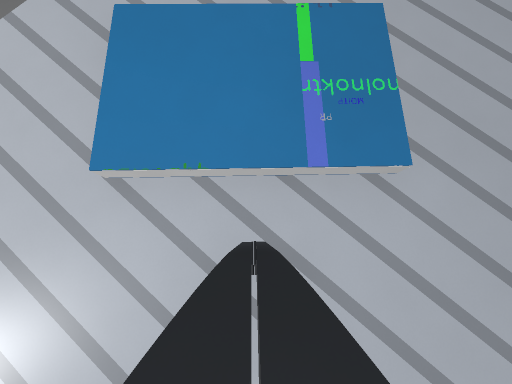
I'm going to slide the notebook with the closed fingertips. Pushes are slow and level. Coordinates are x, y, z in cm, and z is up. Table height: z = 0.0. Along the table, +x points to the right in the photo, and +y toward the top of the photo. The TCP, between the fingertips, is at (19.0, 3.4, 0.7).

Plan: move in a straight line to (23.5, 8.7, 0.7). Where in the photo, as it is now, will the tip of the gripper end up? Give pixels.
(343, 137)

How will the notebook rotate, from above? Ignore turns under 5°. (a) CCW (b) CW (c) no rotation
a
